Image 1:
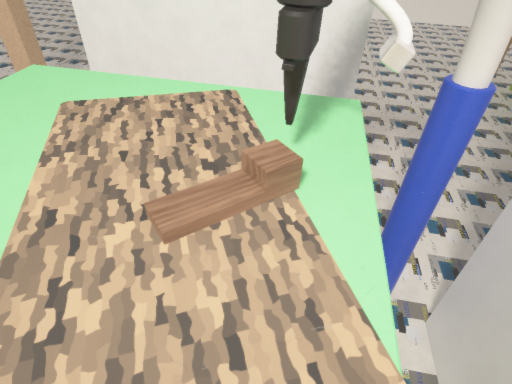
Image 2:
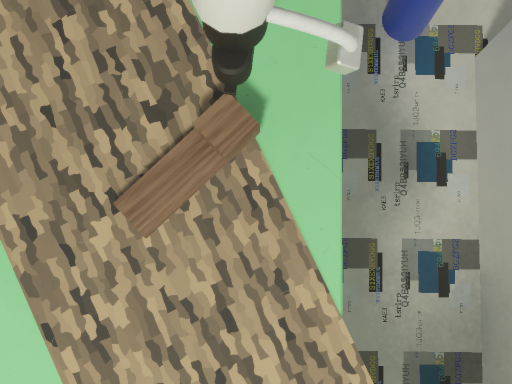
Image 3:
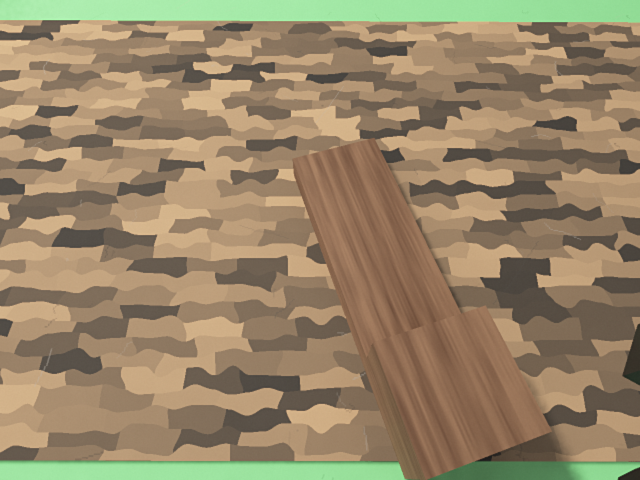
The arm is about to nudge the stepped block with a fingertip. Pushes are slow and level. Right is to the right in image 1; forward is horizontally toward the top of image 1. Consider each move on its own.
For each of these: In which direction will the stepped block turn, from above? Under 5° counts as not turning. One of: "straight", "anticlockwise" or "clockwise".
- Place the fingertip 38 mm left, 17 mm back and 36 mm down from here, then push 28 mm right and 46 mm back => clockwise
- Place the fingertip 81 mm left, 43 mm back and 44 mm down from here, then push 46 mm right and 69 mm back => anticlockwise
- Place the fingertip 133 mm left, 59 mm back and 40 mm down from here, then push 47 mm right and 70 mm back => anticlockwise
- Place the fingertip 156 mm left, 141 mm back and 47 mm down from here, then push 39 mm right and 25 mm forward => straight
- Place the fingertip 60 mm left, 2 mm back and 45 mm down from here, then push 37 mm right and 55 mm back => clockwise
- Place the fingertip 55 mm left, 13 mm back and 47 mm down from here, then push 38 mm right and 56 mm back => clockwise
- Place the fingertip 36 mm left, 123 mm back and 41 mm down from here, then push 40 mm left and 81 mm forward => clockwise
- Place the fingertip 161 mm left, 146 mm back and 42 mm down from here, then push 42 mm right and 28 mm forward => straight
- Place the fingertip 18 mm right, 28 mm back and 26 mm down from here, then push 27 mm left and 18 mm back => straight
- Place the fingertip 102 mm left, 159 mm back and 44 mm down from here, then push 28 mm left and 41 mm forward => clockwise
